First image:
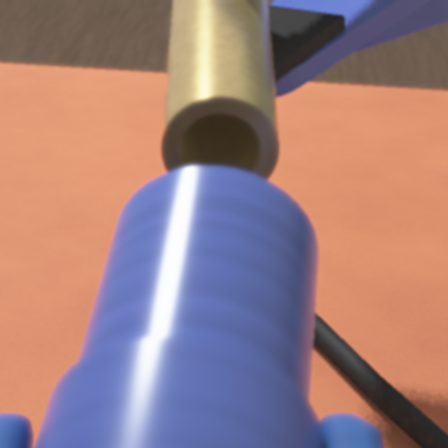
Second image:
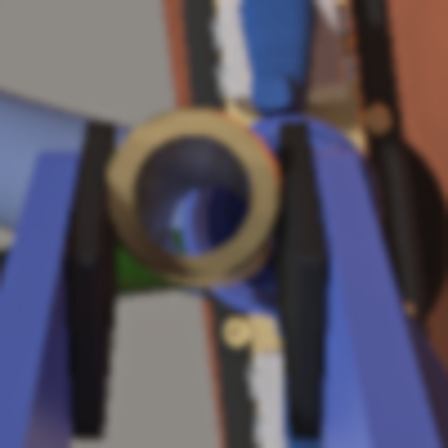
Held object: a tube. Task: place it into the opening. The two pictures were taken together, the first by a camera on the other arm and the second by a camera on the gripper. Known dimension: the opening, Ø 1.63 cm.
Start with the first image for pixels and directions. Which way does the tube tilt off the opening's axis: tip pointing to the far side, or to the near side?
near side

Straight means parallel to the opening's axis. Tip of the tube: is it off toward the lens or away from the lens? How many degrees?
Toward the lens, 6°

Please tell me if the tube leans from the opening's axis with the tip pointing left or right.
right

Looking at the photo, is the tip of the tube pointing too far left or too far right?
It's pointing too far right.

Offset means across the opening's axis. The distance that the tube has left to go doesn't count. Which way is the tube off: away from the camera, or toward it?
toward

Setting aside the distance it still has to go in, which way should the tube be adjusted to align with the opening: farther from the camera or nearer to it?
Farther
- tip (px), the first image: [220, 150]
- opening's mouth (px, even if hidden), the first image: [216, 250]
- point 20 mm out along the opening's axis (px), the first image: [234, 143]
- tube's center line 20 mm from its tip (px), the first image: [220, 68]
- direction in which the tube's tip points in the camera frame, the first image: [0.00, 0.63, -0.78]
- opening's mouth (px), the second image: [276, 221]
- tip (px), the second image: [214, 227]
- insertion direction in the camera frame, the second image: [0.12, 0.03, 0.99]
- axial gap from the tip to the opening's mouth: 10 mm
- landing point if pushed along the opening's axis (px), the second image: [222, 221]
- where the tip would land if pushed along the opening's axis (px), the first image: [210, 204]

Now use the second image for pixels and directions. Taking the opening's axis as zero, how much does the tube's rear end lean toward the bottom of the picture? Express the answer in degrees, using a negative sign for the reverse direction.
-7
